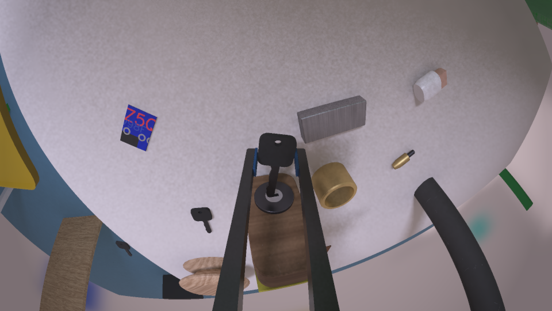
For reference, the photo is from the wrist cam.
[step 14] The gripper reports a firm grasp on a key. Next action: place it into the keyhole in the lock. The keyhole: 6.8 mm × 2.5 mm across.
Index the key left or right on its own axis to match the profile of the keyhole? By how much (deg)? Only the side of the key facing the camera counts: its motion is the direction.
Unclear from this view: somewhere between 15° left and 19° right. I'd look again from closer, or from another side.
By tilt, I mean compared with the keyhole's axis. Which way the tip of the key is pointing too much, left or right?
It points too much to the left.
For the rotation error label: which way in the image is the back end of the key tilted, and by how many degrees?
Right, 7°
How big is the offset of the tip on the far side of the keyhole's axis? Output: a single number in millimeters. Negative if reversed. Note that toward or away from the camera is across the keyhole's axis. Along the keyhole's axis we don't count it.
-5.0
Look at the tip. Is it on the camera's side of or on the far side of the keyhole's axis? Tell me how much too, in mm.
Camera's side, 5.0 mm
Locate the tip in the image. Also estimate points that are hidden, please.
(269, 195)
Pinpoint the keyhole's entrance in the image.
(274, 195)
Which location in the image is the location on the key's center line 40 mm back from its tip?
(276, 149)
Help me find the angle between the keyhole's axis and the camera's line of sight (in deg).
38°
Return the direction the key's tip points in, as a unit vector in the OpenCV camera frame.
[-0.13, 0.77, 0.62]
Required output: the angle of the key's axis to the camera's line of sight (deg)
40°
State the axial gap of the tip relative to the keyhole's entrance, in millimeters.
5.9 mm
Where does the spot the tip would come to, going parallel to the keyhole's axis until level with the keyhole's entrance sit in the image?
(269, 201)
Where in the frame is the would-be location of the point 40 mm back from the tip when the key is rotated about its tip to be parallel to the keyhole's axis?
(267, 150)
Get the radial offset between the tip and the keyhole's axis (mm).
6.0 mm
